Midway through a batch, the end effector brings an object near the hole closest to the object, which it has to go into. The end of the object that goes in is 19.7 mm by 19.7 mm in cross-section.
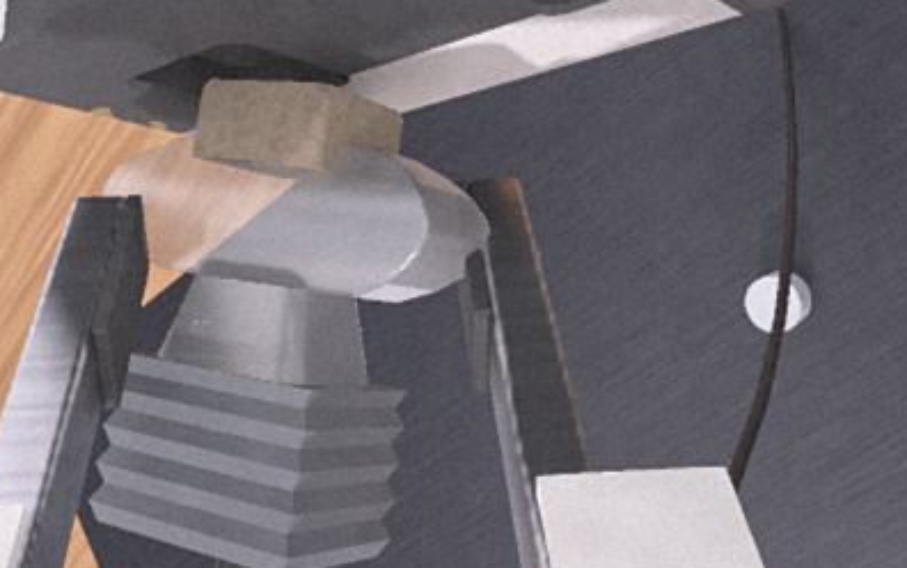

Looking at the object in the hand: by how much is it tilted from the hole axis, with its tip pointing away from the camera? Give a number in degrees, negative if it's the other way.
-10
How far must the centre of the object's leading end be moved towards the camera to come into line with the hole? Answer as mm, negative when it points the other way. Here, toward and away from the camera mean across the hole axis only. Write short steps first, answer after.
Tip at [305, 96], hole at [239, 81]
Gap along the axis ≈ 2.5 mm
Pushed straight in, it lands at [305, 77]
Its miss has a component of 3.2 px nearer to the camera
Scale that way ≈ 2.46 px/mm
Offset = 3.2 / 2.46 = 1.3 mm
Answer: -1.3
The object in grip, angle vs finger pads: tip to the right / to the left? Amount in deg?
Right, 10 degrees
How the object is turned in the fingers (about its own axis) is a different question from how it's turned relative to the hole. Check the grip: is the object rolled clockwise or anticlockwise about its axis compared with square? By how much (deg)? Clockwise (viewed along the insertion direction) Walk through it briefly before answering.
Across its tip, its midline runs from [248, 94] to [366, 98]
Square in the fingers, that would run from [233, 86] to [377, 106]
So it's rolled about 33° anticlockwise
Answer: Anticlockwise, 33 degrees
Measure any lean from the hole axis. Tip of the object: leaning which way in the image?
Right
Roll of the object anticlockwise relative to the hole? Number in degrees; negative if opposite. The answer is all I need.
-10
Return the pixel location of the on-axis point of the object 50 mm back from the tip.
[240, 517]
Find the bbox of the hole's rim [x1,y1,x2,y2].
[125, 42, 351, 114]
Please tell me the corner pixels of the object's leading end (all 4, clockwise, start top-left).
[203, 79], [324, 82], [404, 113], [289, 107]
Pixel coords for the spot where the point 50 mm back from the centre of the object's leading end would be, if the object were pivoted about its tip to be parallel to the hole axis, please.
[311, 528]
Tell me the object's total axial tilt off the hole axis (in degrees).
13 degrees
